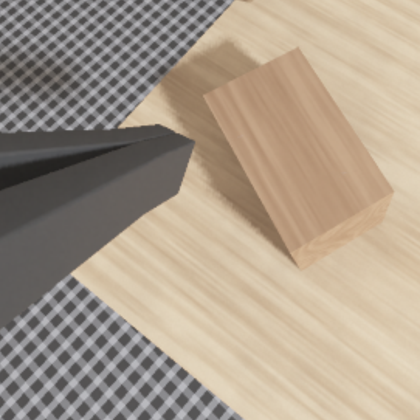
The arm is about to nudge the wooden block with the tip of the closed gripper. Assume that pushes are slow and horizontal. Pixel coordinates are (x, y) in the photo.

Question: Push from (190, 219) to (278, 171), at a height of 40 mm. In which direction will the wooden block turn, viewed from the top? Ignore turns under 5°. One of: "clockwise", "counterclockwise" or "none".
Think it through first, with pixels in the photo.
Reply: In the photo, it goes mostly right.
The center of mass is at (299, 164).
The push's line passes through the center of mass.
Pushing right, through the center of mass, slides it with almost no turn.
Answer: none
